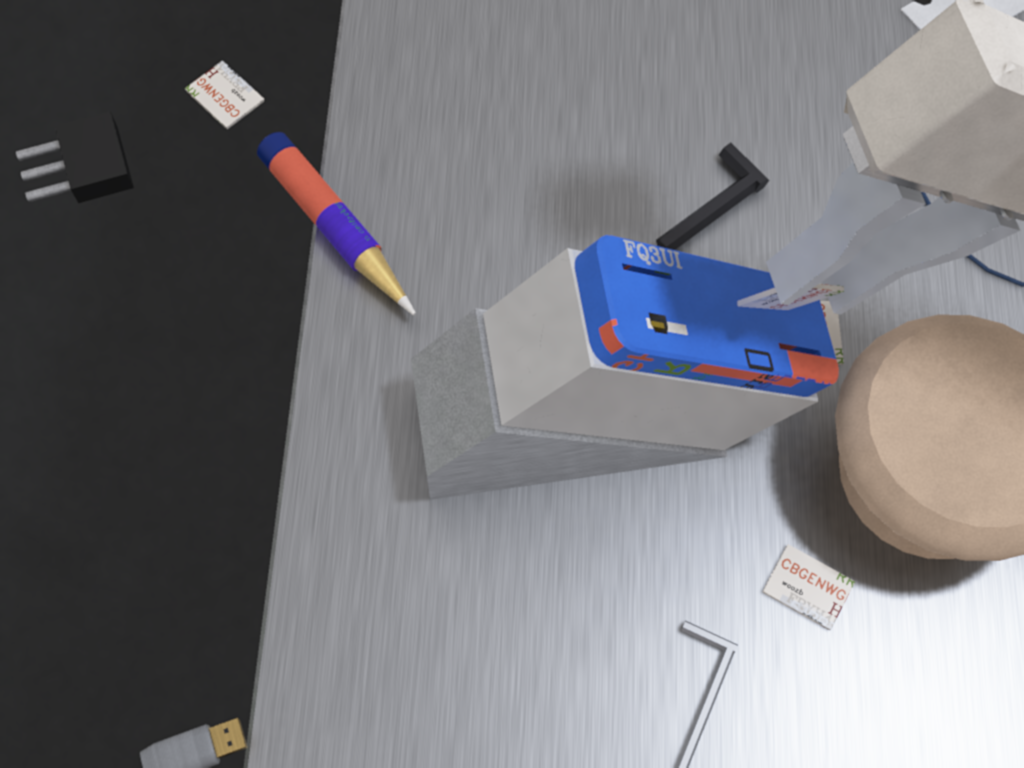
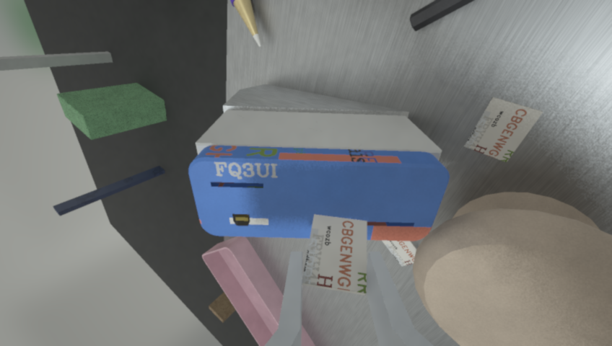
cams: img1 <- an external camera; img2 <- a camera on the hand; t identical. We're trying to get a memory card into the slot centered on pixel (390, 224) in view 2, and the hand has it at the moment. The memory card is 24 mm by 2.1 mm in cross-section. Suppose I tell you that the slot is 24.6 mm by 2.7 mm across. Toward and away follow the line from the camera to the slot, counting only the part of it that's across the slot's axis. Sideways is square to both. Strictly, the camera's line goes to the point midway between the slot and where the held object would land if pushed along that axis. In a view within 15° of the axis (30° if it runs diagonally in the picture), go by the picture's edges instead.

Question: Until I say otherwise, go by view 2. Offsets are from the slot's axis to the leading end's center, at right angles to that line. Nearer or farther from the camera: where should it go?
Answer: farther

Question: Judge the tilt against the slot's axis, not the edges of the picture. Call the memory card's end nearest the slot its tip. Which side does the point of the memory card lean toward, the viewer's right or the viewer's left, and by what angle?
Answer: The viewer's right, 14°

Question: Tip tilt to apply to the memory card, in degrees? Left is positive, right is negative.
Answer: +14°

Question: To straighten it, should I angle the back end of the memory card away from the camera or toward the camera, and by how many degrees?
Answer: Toward the camera, 11 degrees

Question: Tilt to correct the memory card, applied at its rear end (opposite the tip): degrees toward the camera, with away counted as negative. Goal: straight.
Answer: 11°

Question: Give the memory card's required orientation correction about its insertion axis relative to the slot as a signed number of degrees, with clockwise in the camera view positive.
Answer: 2°
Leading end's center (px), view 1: (762, 305)
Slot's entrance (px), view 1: (800, 349)
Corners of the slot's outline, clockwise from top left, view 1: (778, 342), (819, 350), (821, 356), (779, 348)
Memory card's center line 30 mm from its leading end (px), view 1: (815, 287)
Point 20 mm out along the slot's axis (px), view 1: (838, 328)
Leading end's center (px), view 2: (340, 218)
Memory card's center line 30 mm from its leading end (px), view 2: (333, 283)
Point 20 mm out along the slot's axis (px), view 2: (402, 254)
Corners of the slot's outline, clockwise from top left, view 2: (366, 221), (414, 222), (413, 226), (365, 225)
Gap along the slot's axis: 9 mm
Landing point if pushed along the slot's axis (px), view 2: (337, 206)
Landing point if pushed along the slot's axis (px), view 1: (745, 316)
